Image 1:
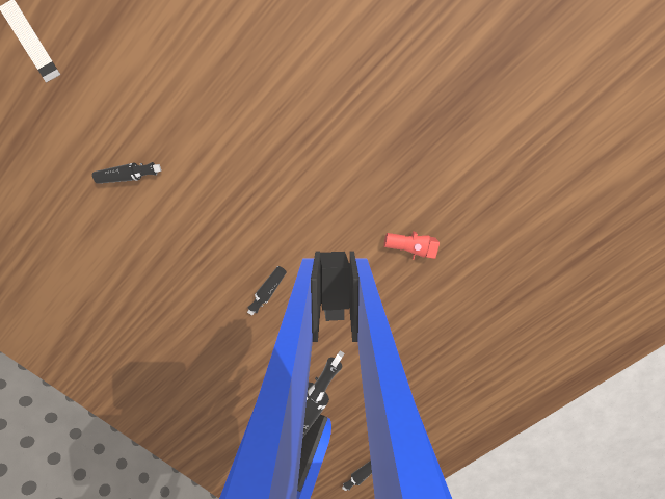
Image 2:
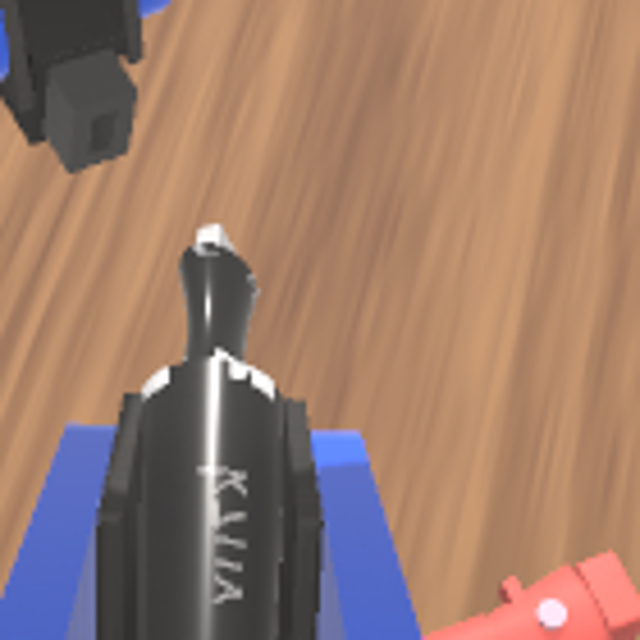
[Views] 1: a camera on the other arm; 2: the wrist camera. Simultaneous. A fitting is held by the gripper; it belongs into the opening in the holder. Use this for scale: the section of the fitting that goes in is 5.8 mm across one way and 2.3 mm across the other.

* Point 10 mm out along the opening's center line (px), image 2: [147, 204]

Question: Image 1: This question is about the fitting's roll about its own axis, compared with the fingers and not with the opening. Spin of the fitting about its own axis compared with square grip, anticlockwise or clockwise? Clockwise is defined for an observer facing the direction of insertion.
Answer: Anticlockwise

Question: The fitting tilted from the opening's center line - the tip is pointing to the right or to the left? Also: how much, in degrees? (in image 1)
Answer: Right, 30°

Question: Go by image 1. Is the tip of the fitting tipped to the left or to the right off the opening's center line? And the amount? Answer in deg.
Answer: Right, 30°
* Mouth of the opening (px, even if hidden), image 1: [333, 312]

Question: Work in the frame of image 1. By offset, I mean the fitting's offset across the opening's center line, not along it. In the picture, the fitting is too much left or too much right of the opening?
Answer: Too much right

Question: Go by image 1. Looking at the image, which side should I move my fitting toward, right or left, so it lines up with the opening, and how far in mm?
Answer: Left, 3.4 mm
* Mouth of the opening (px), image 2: [102, 133]
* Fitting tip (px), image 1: [340, 353]

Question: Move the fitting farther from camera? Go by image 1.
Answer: Yes

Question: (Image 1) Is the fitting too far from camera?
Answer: No
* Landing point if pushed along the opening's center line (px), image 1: [341, 316]

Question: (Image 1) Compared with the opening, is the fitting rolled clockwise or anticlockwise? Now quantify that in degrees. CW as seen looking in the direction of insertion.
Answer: Can't tell exactly from this view: probably between 18° anticlockwise and 48° anticlockwise. A closer look or another angle would help.

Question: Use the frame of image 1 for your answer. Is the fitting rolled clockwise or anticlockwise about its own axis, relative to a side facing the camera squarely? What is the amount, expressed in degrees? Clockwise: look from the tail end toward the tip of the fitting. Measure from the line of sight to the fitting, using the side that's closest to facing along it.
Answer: Hard to tell from this view: somewhere between 19° clockwise and 11° anticlockwise. I'd look again from closer, or from another side.
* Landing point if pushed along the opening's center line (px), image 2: [130, 106]
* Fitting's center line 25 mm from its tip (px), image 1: [311, 401]
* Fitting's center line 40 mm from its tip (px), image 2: [208, 591]
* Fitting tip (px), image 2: [219, 244]

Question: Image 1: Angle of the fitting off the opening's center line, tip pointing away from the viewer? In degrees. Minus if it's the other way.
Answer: 16

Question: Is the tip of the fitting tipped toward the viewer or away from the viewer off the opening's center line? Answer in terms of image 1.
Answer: Away

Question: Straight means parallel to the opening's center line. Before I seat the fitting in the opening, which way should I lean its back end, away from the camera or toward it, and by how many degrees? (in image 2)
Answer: Away from the camera, by 24 degrees.

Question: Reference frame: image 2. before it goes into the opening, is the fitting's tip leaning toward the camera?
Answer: no
